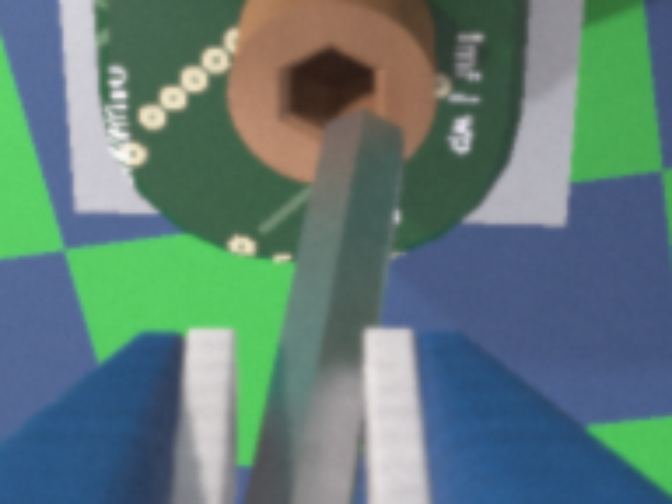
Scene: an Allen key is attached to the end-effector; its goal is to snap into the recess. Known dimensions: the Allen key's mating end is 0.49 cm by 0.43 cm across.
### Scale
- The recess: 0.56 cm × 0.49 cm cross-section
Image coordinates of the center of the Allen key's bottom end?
(365, 142)
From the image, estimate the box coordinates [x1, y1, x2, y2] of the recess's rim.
[287, 53, 376, 137]
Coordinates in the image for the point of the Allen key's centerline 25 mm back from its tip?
(302, 487)
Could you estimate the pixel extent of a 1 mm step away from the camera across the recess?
15.9
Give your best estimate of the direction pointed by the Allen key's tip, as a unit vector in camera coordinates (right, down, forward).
[0.14, -0.53, 0.84]
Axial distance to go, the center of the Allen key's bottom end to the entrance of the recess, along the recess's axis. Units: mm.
2.4 mm
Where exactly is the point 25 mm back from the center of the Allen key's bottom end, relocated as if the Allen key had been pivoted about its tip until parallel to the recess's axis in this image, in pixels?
(352, 447)
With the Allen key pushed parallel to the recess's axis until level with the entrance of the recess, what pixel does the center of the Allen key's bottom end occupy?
(366, 120)
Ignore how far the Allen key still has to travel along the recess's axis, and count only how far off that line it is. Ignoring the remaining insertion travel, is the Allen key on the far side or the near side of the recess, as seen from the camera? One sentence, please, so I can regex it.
It is on the far side.
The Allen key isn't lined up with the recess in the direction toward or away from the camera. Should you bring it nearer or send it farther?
Nearer
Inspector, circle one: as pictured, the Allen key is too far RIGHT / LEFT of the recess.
Right
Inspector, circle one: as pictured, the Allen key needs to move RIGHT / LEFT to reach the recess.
Left
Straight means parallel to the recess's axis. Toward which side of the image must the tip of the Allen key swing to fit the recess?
Left
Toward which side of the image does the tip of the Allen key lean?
Right
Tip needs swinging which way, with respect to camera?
Away from the camera.
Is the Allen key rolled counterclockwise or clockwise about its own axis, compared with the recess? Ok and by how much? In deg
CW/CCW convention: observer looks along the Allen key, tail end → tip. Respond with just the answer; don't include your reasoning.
0°
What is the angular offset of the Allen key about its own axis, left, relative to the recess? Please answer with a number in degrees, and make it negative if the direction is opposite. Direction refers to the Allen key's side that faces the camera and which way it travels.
0
